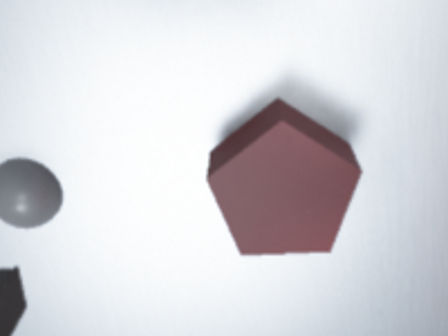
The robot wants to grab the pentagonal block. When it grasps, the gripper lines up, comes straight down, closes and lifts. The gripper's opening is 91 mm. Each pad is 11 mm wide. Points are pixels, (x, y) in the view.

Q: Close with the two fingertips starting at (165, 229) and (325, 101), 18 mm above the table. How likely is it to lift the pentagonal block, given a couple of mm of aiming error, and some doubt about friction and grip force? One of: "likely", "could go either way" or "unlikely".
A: likely
